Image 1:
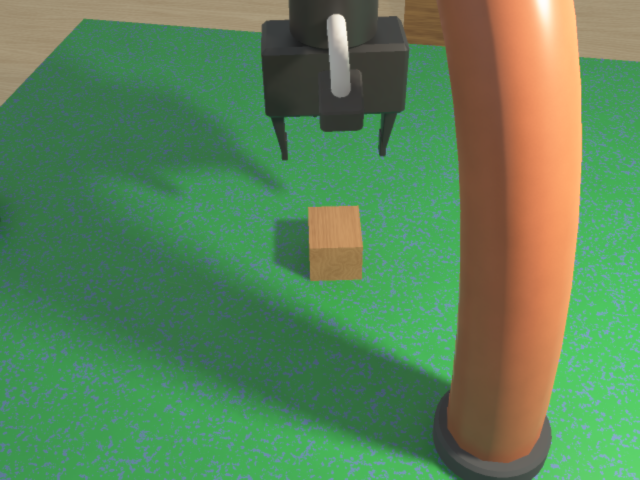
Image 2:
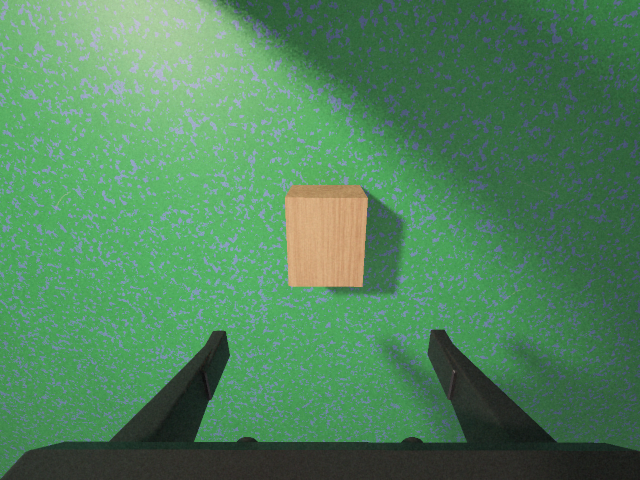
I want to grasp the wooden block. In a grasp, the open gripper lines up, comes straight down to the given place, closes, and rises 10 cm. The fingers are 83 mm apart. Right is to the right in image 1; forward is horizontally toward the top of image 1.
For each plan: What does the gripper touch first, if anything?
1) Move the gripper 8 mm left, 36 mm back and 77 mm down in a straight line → Nothing
